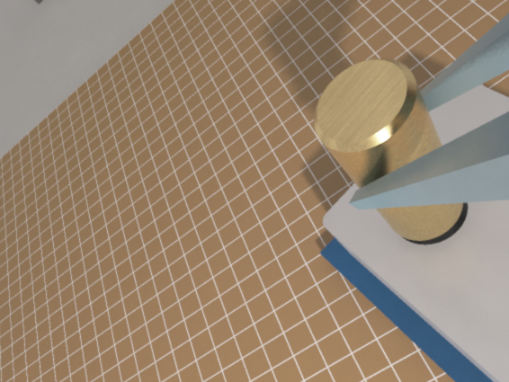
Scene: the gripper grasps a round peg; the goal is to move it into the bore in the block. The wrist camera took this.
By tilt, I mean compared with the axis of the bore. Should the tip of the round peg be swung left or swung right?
It should be swung left.
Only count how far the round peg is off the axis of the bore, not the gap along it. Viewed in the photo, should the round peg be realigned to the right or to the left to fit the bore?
Right
